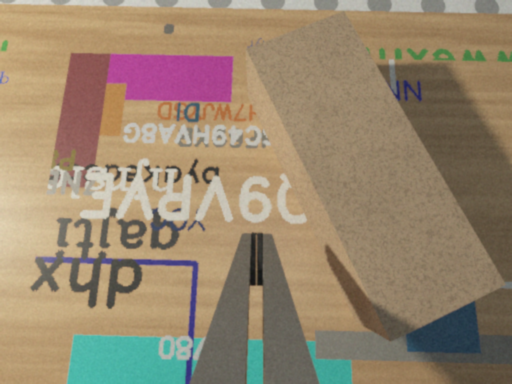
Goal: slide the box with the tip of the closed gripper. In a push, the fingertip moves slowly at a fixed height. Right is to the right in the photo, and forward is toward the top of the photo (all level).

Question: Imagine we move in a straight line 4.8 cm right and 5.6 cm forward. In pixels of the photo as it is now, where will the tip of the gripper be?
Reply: (360, 116)

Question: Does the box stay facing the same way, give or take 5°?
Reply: No
